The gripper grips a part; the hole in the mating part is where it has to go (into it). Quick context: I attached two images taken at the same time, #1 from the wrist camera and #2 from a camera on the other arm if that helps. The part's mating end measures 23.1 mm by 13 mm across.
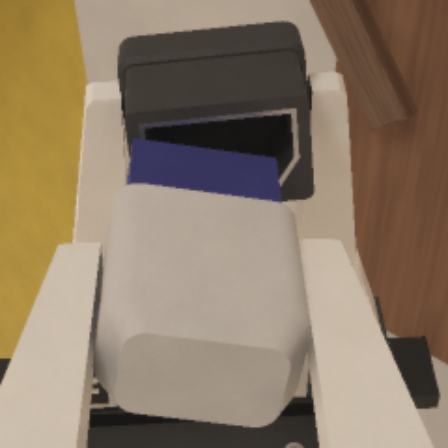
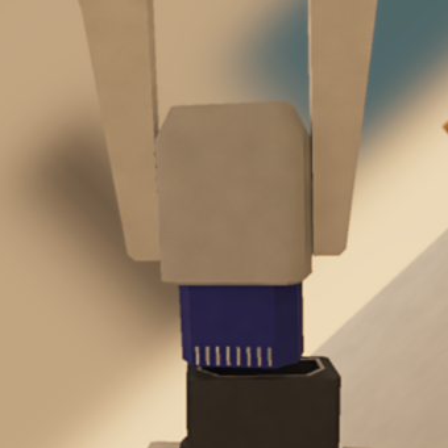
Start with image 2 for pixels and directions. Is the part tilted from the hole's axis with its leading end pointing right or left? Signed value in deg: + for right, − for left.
2
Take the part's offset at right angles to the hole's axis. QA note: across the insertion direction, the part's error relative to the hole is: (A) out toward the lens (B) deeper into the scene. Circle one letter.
A
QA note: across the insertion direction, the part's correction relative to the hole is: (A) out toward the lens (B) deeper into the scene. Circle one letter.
B
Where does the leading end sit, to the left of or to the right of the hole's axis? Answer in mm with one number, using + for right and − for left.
-3.9
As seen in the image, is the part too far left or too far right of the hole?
Too far left
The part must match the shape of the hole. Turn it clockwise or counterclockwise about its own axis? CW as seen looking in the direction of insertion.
Counterclockwise
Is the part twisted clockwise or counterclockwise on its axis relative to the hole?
Clockwise
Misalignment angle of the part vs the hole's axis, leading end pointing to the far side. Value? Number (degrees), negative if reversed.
0
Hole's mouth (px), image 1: (221,156)
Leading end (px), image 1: (198,181)
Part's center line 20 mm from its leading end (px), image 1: (199,252)
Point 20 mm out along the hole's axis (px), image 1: (229,224)
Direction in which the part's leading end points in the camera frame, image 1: [-0.01, -0.48, 0.88]
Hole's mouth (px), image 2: (260,367)
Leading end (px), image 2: (240,359)
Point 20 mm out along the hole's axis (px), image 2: (261,267)
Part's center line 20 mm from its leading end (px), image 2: (237,258)
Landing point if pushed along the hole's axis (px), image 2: (240,371)
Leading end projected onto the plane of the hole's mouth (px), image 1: (197,174)
